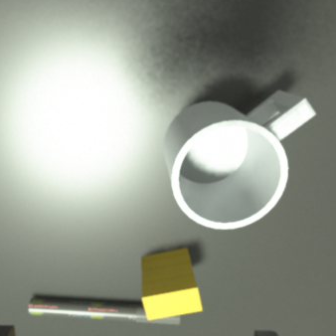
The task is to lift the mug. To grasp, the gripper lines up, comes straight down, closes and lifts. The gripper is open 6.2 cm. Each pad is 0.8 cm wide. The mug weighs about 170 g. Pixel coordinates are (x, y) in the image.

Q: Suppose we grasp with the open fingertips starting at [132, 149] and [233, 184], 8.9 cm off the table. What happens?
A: The fingers miss it, and close on air.
